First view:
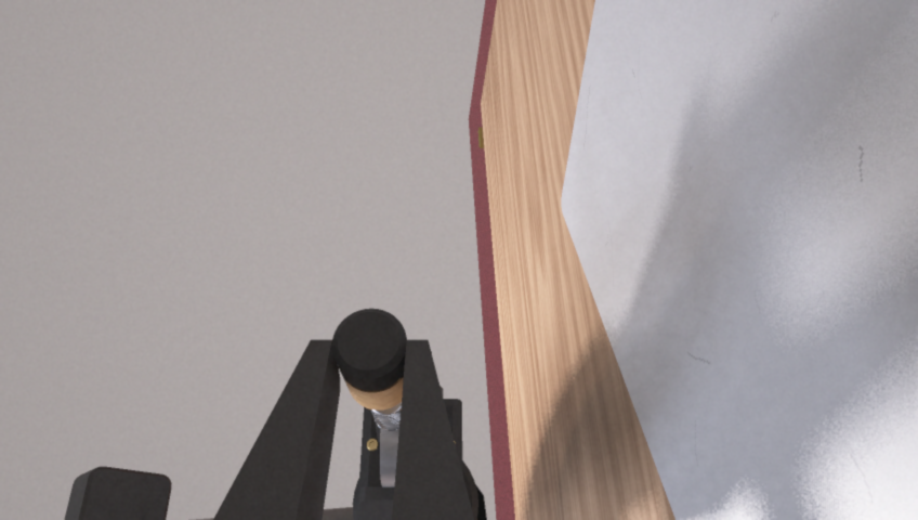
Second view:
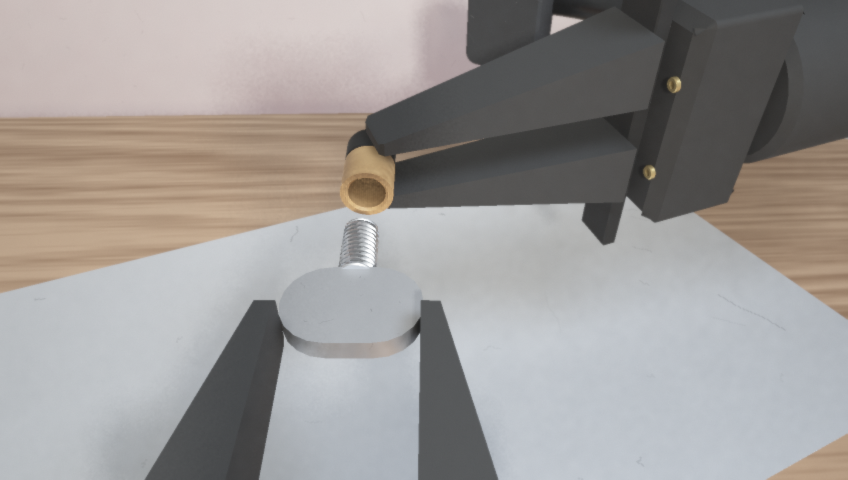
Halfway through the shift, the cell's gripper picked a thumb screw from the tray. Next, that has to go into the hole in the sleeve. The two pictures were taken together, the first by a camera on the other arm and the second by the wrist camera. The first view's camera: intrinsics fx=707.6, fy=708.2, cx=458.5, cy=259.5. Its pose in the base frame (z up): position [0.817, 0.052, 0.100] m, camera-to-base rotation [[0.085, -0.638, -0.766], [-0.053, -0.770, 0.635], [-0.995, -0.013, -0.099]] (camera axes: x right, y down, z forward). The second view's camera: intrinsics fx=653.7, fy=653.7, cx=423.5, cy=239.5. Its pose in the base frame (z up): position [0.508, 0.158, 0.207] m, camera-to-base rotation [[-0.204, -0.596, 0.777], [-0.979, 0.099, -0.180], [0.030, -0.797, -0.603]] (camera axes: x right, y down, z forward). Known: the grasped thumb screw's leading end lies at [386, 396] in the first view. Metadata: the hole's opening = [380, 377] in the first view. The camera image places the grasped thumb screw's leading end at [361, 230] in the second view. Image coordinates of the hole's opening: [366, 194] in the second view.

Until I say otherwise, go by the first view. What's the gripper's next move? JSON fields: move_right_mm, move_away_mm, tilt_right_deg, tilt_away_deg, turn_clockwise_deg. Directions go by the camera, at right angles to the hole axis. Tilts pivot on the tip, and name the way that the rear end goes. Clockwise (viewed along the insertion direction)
{"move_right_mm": 0.0, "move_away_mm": -0.2, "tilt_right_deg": 0, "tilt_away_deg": 0, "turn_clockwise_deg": 0}
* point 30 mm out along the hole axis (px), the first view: [391, 412]
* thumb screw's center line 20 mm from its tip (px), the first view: [392, 417]
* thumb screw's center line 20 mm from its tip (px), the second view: [355, 282]
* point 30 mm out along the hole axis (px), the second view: [358, 266]
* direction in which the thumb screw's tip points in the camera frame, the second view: [0.01, -0.67, 0.74]
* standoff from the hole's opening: 15.9 mm
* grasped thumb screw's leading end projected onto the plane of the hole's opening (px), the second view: [365, 194]
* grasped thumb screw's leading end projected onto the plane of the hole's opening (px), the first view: [380, 376]
